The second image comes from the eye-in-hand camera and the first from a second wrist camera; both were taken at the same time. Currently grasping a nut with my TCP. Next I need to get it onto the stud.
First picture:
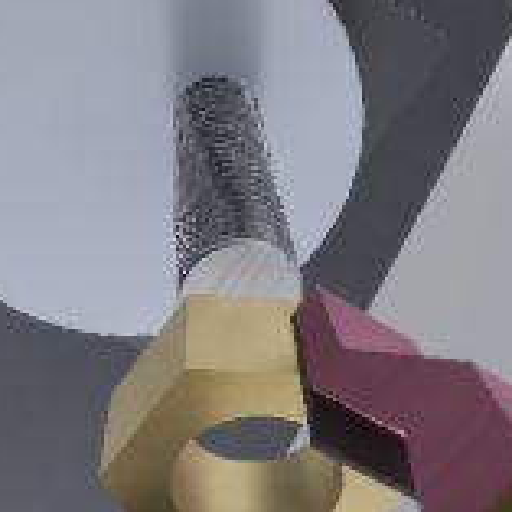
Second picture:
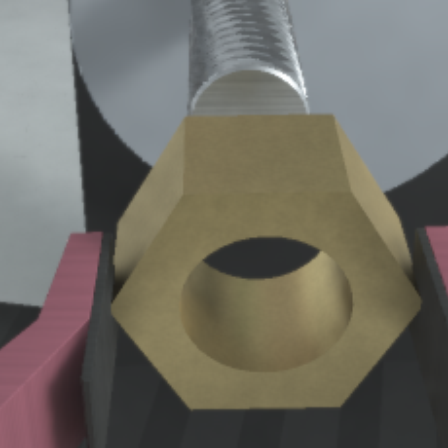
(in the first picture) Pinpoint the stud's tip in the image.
(240, 297)
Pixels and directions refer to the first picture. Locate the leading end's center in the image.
(252, 401)
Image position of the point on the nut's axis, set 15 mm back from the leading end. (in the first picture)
(256, 461)
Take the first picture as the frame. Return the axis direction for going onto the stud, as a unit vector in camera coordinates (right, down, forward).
[-0.02, -0.42, 0.91]
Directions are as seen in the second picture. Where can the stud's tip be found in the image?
(249, 121)
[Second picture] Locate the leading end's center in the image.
(258, 218)
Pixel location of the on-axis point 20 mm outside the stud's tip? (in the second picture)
(254, 177)
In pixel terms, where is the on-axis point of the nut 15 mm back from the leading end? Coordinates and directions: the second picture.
(263, 281)
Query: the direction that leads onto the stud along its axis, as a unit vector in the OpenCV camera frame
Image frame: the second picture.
[0.00, -0.38, 0.93]
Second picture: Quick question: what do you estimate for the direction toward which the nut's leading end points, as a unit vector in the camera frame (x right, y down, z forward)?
[0.00, -0.42, 0.91]
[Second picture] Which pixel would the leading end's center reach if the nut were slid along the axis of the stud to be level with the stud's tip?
(249, 122)
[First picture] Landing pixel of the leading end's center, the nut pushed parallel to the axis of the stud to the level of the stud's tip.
(239, 297)
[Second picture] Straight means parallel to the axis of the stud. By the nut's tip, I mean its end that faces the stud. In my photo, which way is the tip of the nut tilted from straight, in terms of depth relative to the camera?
Toward the camera
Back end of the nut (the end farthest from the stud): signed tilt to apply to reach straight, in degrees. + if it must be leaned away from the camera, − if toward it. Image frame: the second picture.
-3°
